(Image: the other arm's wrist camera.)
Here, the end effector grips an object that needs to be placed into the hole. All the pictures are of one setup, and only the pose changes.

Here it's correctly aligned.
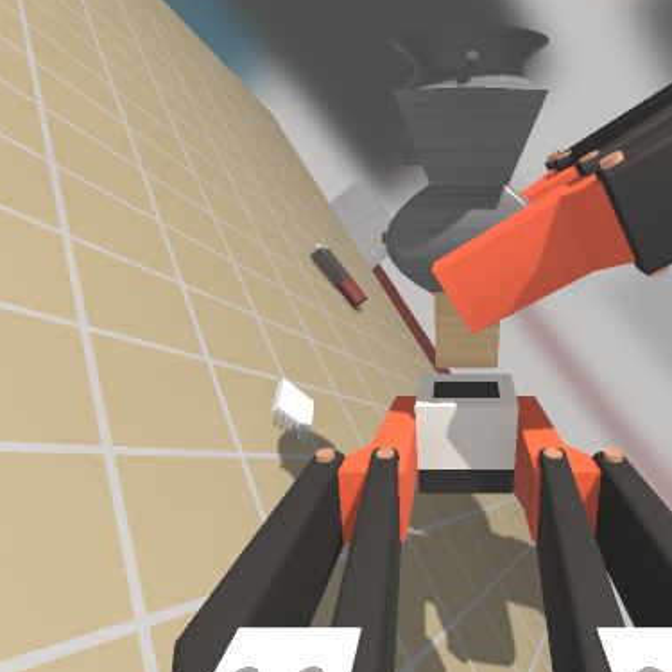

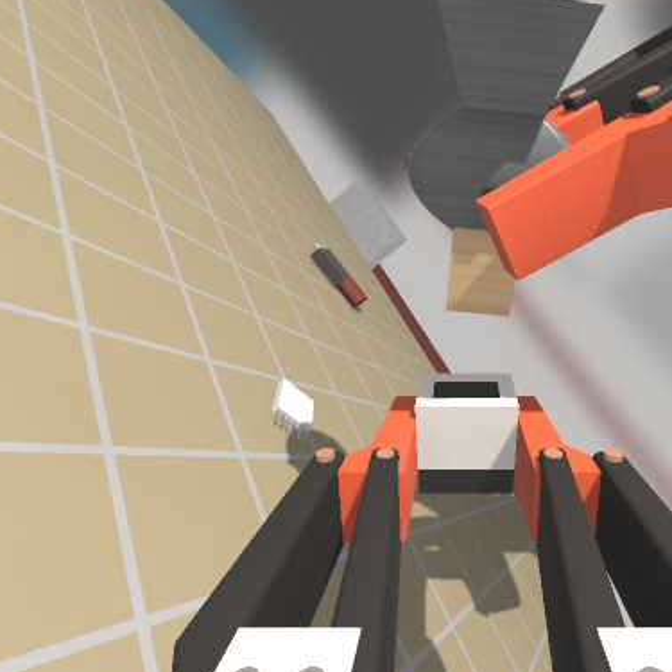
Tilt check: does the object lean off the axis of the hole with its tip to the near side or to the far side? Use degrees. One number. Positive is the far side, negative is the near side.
3

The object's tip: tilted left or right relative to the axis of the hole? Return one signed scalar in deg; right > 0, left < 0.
-5

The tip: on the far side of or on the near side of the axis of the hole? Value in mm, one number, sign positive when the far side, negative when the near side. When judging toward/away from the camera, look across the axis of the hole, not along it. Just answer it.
3

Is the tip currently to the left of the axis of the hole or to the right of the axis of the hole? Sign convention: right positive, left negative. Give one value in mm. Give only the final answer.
3

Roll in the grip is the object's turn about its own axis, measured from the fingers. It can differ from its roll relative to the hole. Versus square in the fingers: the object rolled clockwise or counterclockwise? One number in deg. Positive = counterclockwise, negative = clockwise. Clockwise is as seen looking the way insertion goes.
-19
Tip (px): (477, 308)

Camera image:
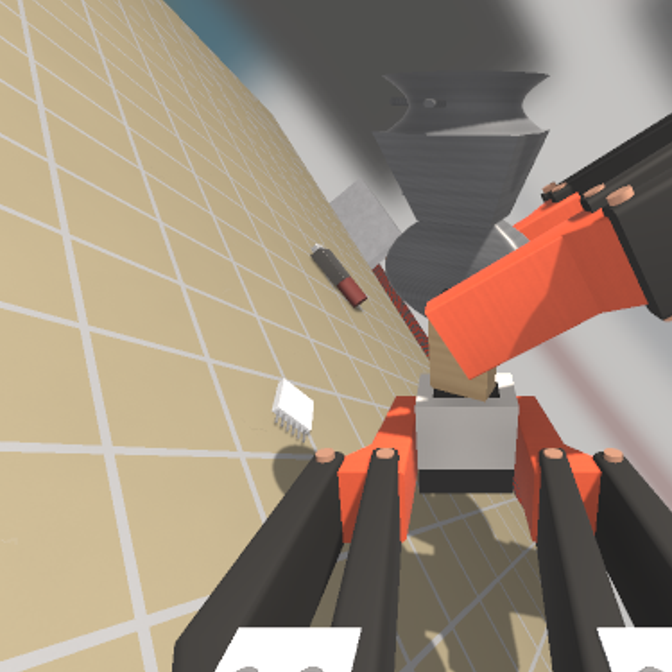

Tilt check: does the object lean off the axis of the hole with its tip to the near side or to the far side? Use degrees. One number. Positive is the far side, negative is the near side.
5

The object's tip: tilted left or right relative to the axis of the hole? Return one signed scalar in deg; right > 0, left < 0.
0

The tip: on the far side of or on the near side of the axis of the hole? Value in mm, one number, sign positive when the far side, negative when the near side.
-3

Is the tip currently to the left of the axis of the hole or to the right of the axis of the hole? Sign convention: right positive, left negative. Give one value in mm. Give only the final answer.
-1

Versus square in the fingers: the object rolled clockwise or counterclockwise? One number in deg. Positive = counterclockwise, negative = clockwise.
-24
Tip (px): (462, 388)

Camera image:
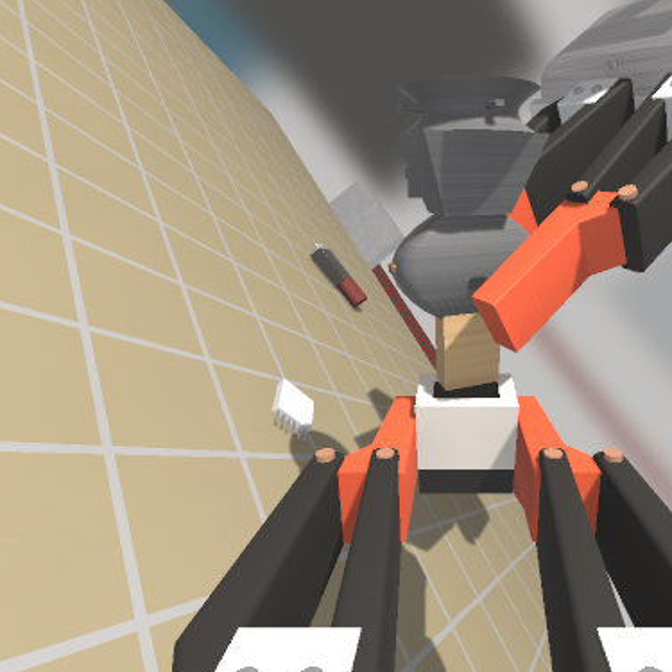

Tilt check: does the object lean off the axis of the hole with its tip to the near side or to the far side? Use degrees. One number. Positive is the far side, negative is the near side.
-3

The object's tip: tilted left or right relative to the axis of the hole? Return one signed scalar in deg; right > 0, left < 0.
0

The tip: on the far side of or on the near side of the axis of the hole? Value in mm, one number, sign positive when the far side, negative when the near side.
3

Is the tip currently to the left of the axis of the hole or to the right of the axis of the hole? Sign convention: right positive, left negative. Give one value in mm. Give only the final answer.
0

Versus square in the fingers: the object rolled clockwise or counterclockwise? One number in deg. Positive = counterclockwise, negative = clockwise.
-18
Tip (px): (467, 380)

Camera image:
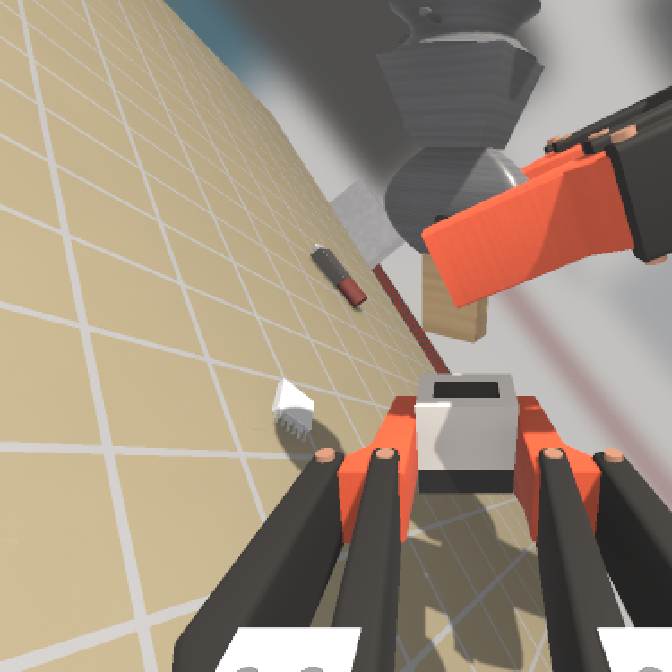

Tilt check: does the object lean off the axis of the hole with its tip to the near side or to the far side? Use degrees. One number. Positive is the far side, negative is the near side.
-2

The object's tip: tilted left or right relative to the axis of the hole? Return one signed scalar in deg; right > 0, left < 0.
-2

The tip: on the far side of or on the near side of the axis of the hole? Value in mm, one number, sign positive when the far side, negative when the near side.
4

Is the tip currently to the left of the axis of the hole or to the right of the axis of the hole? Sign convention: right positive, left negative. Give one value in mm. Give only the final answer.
-4

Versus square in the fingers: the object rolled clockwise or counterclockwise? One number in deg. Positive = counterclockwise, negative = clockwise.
-29
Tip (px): (453, 333)

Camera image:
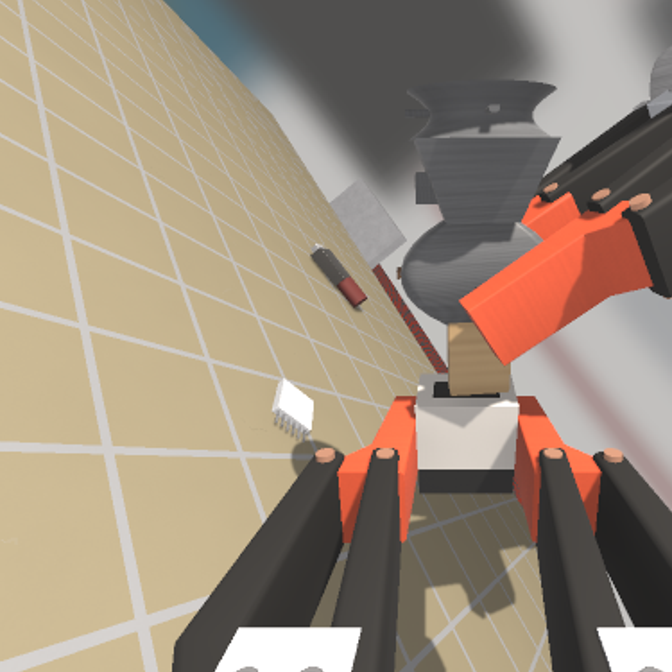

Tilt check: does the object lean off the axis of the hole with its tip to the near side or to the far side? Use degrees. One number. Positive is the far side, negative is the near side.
-1

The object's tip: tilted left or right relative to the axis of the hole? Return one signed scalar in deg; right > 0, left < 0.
1

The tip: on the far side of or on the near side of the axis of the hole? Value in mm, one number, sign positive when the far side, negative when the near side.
0

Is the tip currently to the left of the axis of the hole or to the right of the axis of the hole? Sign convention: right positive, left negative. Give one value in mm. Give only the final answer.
4

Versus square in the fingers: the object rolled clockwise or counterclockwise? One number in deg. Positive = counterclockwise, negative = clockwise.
-10
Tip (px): (478, 388)
